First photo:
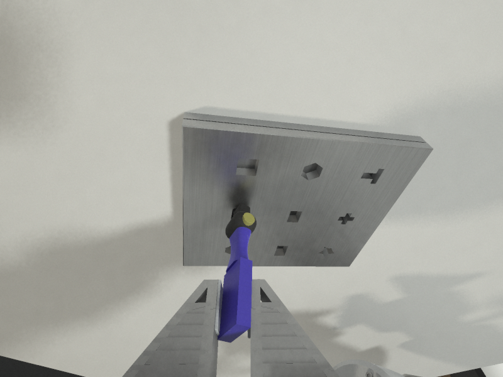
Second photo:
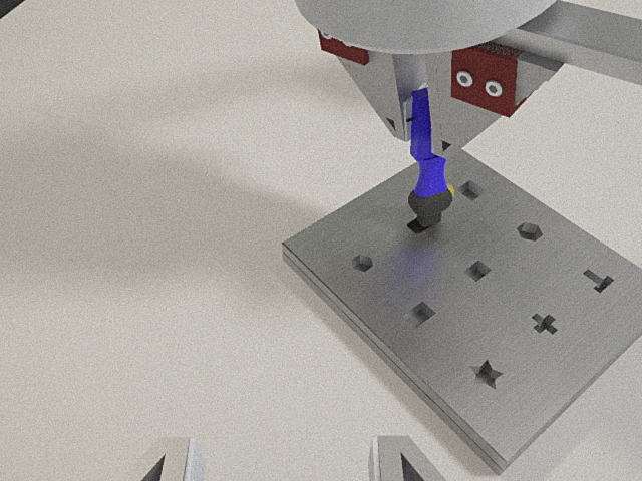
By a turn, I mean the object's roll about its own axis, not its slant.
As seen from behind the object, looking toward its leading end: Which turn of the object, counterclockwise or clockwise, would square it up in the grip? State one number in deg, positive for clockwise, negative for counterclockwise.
-28
